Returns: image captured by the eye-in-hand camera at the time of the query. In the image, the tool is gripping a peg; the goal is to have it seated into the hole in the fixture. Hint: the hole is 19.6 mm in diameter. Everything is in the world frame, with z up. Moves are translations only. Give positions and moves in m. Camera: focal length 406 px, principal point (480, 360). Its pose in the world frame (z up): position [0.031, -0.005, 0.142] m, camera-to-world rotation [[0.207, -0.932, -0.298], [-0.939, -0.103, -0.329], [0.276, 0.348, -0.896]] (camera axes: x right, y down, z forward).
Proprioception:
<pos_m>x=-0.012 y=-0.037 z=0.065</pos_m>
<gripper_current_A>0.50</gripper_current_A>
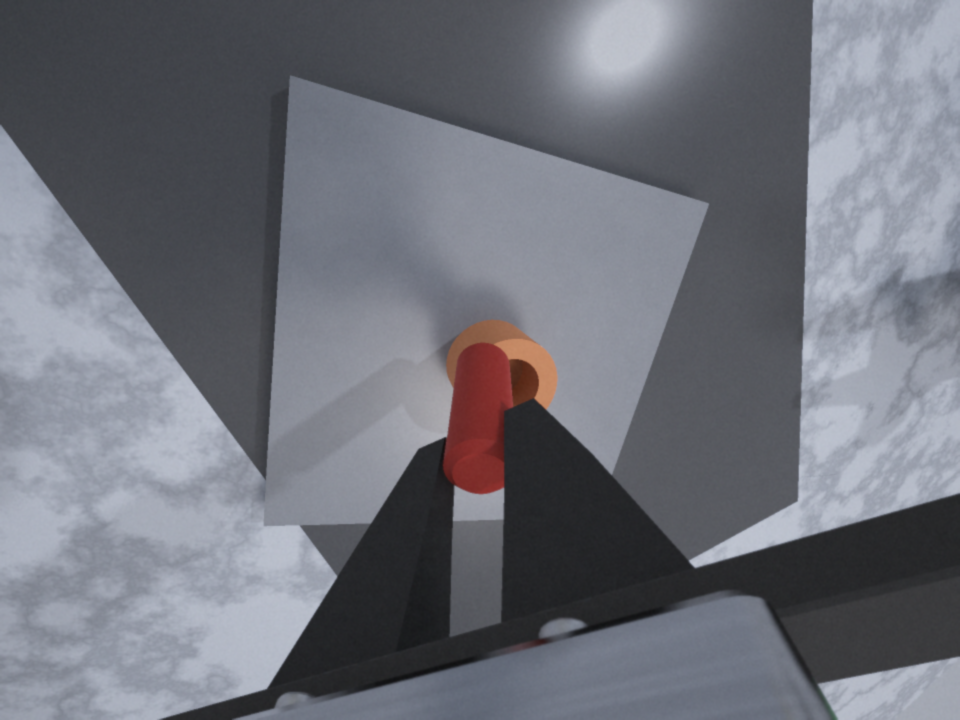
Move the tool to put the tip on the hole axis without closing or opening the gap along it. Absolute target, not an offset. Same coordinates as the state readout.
x=-0.021 y=-0.050 z=0.065
